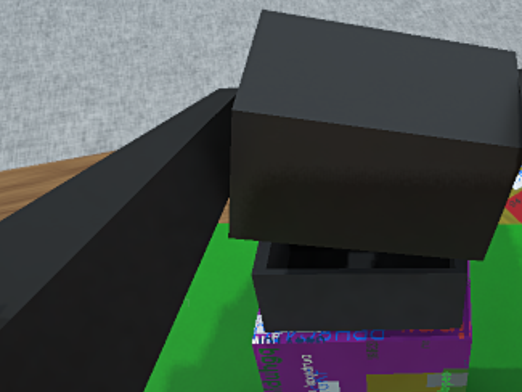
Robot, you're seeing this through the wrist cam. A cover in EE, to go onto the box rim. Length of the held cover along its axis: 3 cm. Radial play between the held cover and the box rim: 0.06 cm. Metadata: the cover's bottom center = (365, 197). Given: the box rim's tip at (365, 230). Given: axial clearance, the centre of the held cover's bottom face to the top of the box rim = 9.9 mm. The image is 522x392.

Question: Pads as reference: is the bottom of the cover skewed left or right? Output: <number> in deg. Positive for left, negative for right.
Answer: 17

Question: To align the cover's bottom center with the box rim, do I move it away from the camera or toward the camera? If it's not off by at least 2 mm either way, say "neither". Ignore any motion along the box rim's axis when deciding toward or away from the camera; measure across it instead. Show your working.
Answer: Bottom at (365, 197), box rim at (365, 230)
Gap along the axis ≈ 9.9 mm
Pushed straight on, it lands at (367, 230)
Its miss has a component of 0.4 px toward the camera
Scale that way ≈ 4.15 px/mm
Offset = 0.4 / 4.15 = 0.1 mm
Answer: neither

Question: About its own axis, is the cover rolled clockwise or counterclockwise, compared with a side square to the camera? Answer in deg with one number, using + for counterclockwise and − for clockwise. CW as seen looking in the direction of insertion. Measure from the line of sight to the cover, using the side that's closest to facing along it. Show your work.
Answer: Across its bottom, its midline runs from (242, 184) to (479, 209)
Square to the camera, that would run from (244, 176) to (479, 217)
So it's rolled about 5° counterclockwise
Answer: 5

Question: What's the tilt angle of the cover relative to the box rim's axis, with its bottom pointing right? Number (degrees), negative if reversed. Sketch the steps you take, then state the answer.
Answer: Bottom at (365, 197)
20 mm back along its center line: (382, 120)
If it were straight, that would be at (362, 119)
The difference has a component of 19.8 px right
At about 6.15 px/mm, that's 19.8 / 6.15 = 3.2 mm
Its top leans asin(3.2 / 20) = 9° that way, so its bottom points left
Answer: -9
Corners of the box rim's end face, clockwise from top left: (269, 190), (464, 192), (467, 273), (251, 274)
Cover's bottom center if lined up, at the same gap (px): (363, 197)
